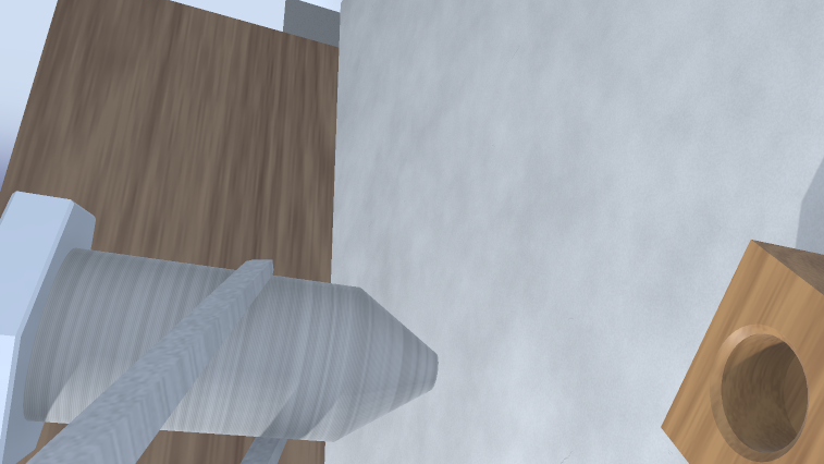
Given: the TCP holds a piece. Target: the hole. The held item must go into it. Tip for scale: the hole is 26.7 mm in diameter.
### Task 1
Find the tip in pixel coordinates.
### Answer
[433, 371]

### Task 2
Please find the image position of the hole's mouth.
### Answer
[755, 391]

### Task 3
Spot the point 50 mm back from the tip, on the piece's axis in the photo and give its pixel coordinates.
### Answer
[126, 339]

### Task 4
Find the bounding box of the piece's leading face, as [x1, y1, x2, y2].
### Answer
[428, 353, 438, 390]

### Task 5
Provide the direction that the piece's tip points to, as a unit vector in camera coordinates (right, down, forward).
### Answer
[0.92, 0.20, 0.35]

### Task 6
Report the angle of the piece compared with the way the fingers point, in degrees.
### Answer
74 degrees

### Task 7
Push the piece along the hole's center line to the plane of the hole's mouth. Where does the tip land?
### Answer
[752, 393]

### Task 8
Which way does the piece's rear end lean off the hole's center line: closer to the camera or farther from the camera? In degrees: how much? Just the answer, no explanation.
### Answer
Farther, 10 degrees

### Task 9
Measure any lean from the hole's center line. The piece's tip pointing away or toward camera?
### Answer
toward

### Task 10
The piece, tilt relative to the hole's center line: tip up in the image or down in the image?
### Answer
Down

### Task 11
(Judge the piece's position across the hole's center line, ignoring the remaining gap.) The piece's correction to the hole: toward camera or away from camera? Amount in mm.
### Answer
Toward camera, 1.0 mm.

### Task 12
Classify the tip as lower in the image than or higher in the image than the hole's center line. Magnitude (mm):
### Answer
Lower, 0.5 mm
